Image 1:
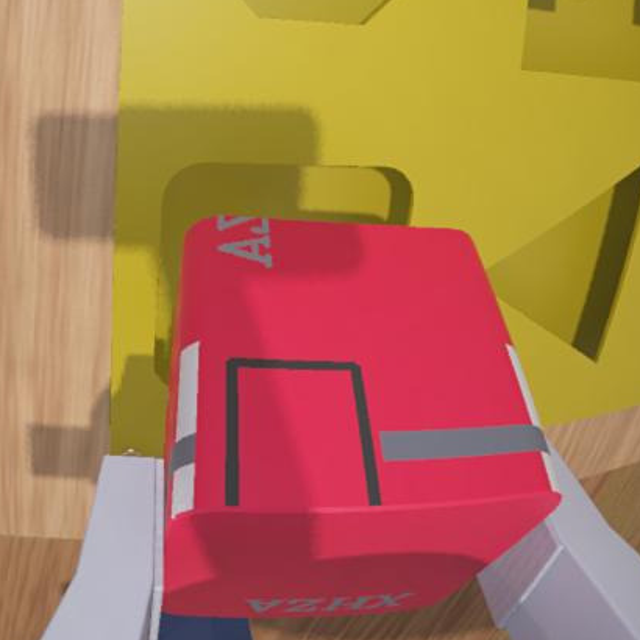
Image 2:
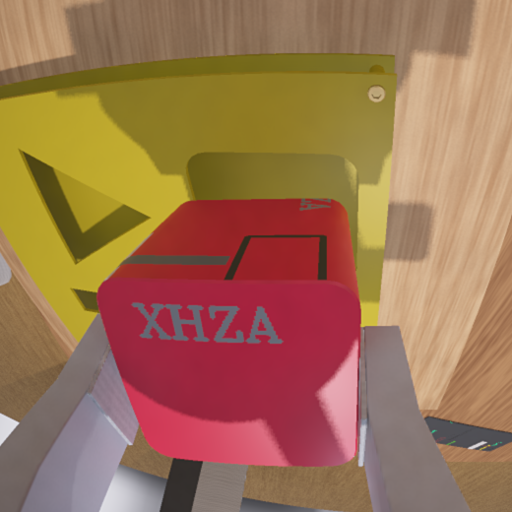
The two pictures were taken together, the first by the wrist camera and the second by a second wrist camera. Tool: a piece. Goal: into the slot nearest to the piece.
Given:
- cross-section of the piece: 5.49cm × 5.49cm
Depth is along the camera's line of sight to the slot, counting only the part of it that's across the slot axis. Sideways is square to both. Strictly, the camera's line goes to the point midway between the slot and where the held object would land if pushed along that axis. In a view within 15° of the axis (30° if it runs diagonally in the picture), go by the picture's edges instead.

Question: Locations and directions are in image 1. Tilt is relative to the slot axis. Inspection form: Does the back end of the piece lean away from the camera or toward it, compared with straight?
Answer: The back end leans 15° away from the camera.

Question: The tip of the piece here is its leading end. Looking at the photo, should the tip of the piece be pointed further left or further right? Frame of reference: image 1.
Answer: It should be pointed further left.

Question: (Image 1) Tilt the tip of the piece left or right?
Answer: Left

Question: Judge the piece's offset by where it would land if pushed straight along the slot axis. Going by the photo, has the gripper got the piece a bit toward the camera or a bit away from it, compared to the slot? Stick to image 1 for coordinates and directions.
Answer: A bit toward the camera, 3.4 mm.

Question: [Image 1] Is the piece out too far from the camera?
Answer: No

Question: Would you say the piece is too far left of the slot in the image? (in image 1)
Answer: No

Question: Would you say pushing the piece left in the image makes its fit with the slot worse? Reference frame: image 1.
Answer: No

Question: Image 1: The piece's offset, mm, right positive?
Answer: 1.6 mm
